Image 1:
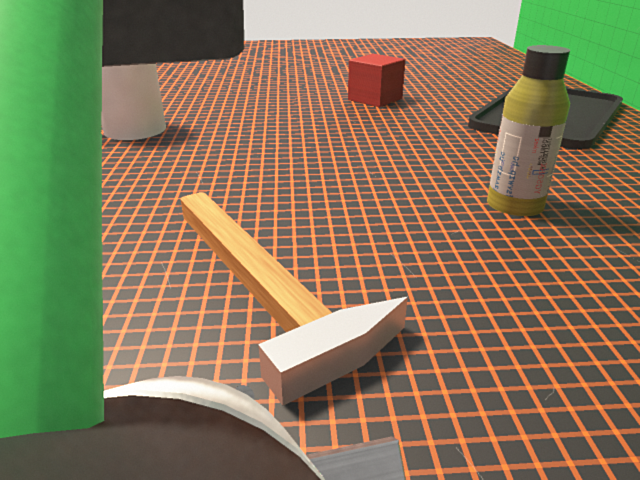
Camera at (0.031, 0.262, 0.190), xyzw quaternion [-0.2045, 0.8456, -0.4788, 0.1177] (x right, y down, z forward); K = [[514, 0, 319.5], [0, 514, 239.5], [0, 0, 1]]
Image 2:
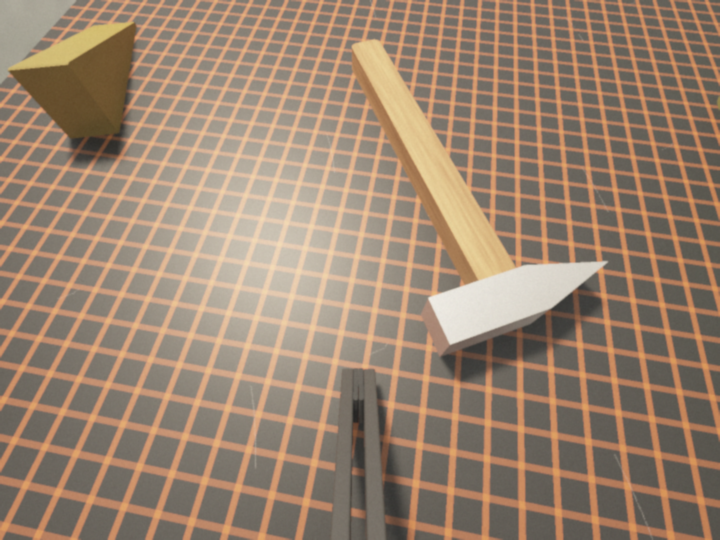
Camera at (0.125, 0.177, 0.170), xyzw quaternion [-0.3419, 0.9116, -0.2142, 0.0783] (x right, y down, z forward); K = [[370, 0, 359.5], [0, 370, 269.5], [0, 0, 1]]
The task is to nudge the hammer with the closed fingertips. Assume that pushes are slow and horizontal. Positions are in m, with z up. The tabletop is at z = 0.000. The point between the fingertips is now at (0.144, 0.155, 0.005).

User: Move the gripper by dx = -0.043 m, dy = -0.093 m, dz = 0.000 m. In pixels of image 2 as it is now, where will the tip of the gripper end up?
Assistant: (552, 291)

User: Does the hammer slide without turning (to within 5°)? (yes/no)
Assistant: no

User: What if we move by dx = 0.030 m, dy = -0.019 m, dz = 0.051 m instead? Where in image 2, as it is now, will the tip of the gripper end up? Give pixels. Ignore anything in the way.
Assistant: (329, 252)
